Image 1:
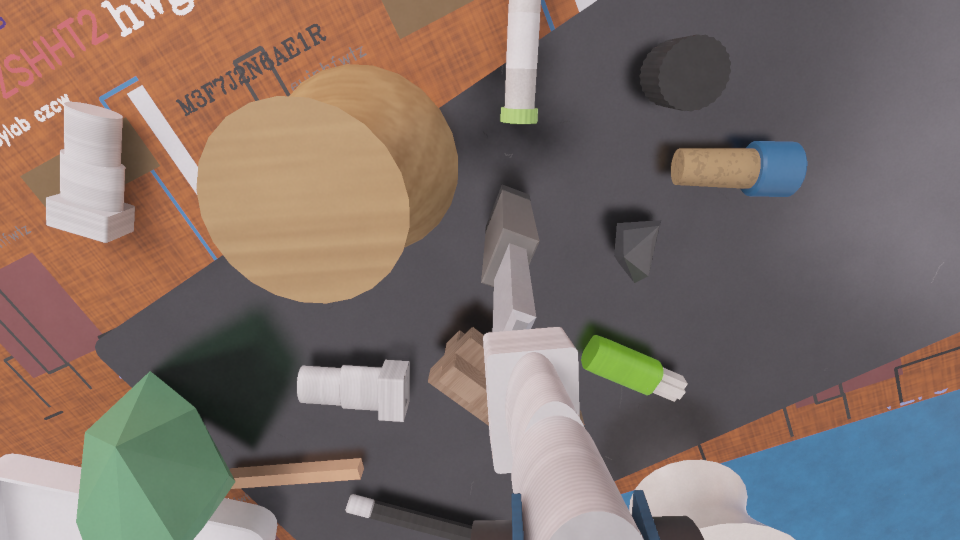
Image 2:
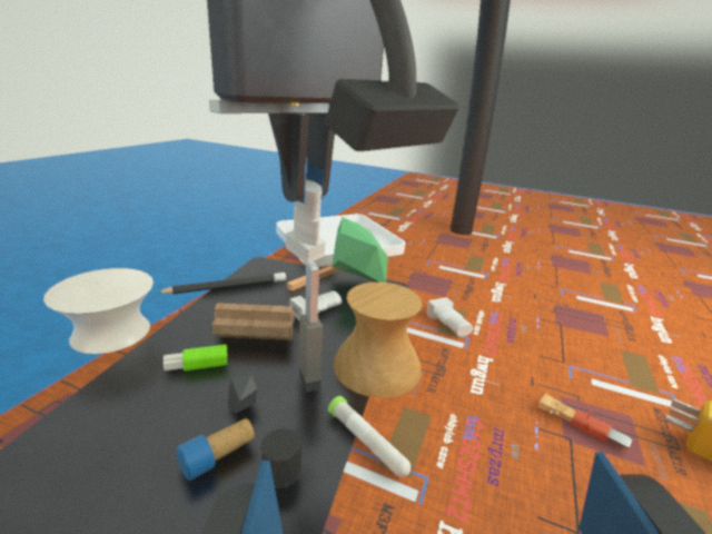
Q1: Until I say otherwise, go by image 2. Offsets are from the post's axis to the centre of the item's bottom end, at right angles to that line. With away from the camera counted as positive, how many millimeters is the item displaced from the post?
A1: 3.2 mm
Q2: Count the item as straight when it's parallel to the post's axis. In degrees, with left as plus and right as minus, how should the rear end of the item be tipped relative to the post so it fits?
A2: +2°
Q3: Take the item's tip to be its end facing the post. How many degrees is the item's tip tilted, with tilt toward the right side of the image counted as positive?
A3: -2°
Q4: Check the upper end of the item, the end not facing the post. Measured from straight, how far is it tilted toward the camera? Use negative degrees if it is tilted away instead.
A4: 12°
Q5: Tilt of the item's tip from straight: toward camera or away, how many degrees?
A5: Away, 12°
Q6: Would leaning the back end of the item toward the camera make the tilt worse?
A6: Yes
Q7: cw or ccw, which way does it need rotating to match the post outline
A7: cw
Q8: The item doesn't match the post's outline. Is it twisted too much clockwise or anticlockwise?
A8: anticlockwise
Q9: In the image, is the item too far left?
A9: Yes
